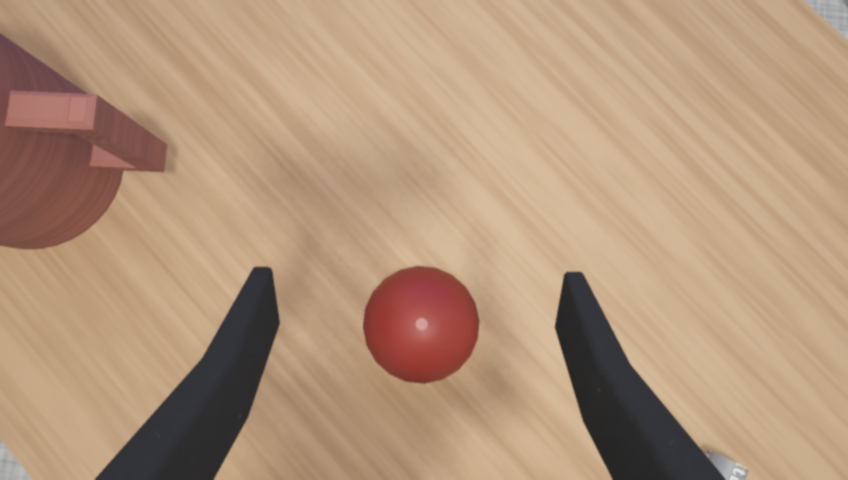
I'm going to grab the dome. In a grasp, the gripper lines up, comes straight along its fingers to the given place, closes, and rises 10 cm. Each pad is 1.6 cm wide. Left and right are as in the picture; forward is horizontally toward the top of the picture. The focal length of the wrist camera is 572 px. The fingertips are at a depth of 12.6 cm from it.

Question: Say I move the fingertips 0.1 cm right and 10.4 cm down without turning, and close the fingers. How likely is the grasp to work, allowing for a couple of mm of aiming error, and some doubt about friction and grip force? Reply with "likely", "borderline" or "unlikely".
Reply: unlikely

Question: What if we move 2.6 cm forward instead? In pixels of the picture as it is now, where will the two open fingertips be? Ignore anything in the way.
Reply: (280, 183) and (555, 188)

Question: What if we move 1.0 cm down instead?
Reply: (286, 299) and (548, 303)

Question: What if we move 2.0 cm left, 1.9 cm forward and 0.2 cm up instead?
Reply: (185, 210) and (467, 215)

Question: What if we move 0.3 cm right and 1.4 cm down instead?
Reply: (300, 299) and (555, 303)
